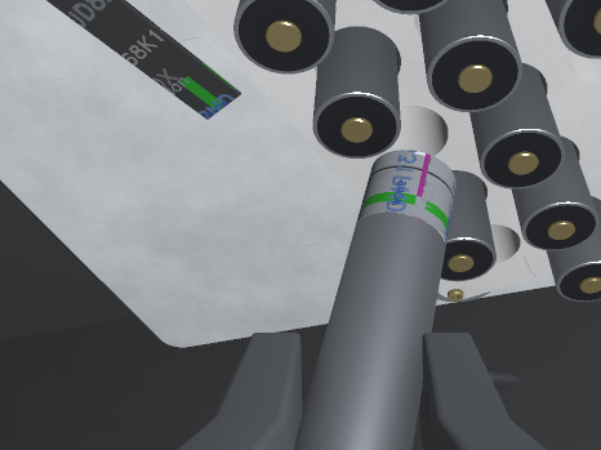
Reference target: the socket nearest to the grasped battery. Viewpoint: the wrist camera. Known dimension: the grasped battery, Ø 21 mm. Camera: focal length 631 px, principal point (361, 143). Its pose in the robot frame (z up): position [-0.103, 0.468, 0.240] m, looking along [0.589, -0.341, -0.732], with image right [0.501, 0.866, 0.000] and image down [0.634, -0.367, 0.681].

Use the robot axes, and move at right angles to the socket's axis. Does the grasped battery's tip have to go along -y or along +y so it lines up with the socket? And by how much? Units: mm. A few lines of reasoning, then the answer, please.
Move right ≈ -0.4 mm, along [0.40, 0.92, 0.00]
Move farther from the camera ≈ 13.3 mm, along [0.92, -0.40, 0.00]
y: -0.4 × 0.92 + 13.3 × -0.4 = -5.7 mm
Final answer: 5.7 mm -y
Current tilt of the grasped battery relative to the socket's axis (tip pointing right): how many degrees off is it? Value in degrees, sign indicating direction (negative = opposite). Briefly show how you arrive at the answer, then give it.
Tip at (413, 176)
50 mm back along its center line: (369, 374)
If it were straight, that would be at (429, 368)
The difference has a component of 61.7 px left
At about 5.21 px/mm, that's 61.7 / 5.21 = 11.8 mm
Its back end leans asin(11.8 / 50) = 14° that way, so its tip points right
Final answer: 14
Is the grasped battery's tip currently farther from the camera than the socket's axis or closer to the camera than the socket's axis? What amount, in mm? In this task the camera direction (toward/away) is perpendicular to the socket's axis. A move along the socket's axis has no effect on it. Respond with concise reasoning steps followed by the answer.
Tip at (413, 176), socket at (408, 135)
Gap along the axis ≈ 29.6 mm
Pushed straight in, it lands at (407, 100)
Its miss has a component of 35.1 px closer to the camera
Scale that way ≈ 2.63 px/mm
Offset = 35.1 / 2.63 = 13.3 mm
Final answer: 13.3 mm closer
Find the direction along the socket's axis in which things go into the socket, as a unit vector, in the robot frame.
[0.00, 0.00, -1.00]
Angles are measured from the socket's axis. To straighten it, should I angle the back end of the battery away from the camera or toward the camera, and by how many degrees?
Toward the camera, 5 degrees
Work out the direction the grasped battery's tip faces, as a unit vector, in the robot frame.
[0.01, 0.25, -0.97]
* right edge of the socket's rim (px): (448, 132)
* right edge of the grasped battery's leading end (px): (456, 181)
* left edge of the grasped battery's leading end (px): (372, 172)
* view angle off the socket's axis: 42 degrees
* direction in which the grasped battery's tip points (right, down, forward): [0.23, -0.74, 0.63]
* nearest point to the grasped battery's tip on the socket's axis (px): (415, 212)
